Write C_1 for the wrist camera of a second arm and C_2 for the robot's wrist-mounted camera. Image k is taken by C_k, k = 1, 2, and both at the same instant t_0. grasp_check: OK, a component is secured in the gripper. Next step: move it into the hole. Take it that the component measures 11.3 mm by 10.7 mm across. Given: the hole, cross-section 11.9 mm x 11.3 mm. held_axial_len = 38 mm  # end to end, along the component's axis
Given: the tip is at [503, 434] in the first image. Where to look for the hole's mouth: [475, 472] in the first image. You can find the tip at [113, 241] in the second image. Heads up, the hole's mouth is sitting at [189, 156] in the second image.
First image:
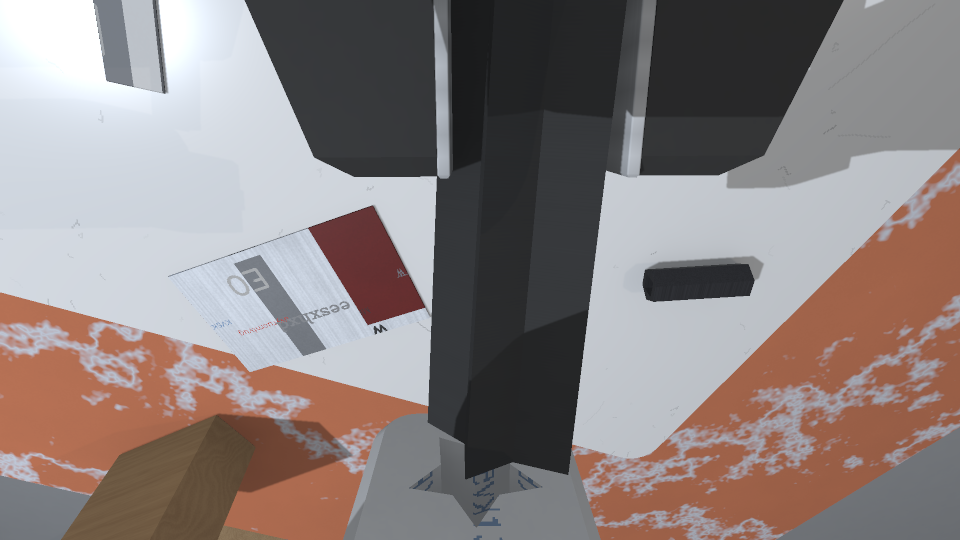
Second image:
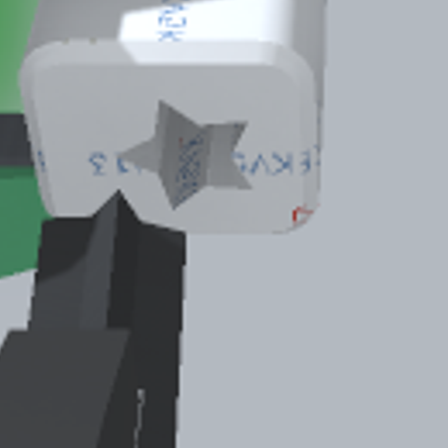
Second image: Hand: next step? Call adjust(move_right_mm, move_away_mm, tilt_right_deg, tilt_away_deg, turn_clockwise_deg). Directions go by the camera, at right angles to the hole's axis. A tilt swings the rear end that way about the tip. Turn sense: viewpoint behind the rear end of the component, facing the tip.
adjust(5.0, -3.2, -3, -3, -29)
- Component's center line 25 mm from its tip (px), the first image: [531, 84]
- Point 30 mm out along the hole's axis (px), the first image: [474, 134]
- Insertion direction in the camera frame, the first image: [0.00, 0.96, 0.29]
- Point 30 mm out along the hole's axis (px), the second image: [151, 434]
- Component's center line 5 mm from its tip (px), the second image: [109, 287]
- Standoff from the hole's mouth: 8.2 mm
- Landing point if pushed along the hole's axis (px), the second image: [125, 175]
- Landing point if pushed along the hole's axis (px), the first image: [501, 520]
